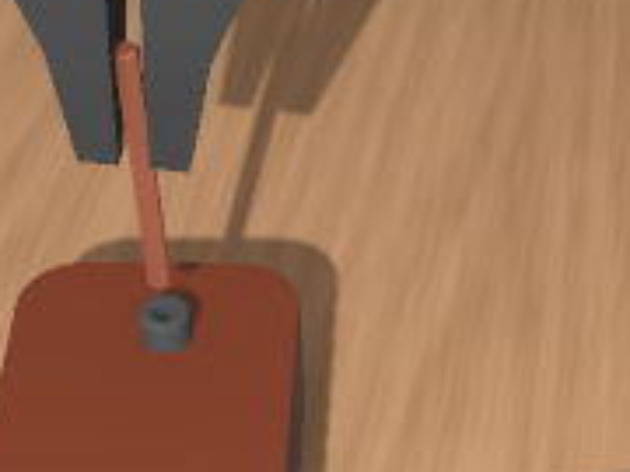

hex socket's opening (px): (164, 310)
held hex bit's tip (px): (159, 281)
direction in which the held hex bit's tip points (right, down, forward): [0.03, 0.62, 0.78]
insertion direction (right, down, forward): [0.02, 0.66, 0.75]
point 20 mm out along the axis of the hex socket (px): (151, 218)
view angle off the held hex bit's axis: 44 degrees
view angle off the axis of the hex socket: 46 degrees
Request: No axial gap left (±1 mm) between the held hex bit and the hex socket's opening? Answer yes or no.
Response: no
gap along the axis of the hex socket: 7 mm
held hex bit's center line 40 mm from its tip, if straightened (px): (133, 81)
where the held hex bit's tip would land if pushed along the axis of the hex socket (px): (163, 311)
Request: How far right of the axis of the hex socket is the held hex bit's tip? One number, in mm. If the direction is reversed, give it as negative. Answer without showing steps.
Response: 0
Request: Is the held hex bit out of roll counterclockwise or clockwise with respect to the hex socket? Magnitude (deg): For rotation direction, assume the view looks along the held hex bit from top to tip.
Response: Can't tell exactly from this view: somewhere between 30 degrees clockwise and 19 degrees counterclockwise. A closer look or another angle would help.
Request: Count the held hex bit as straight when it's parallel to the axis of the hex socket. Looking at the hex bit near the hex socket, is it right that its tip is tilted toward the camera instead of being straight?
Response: No
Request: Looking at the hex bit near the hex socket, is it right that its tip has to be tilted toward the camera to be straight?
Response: Yes
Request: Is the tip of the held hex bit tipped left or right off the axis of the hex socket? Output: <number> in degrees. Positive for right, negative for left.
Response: 1
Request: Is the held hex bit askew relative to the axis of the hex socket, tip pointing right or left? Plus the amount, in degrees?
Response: right, 1 degree
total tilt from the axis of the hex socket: 3 degrees
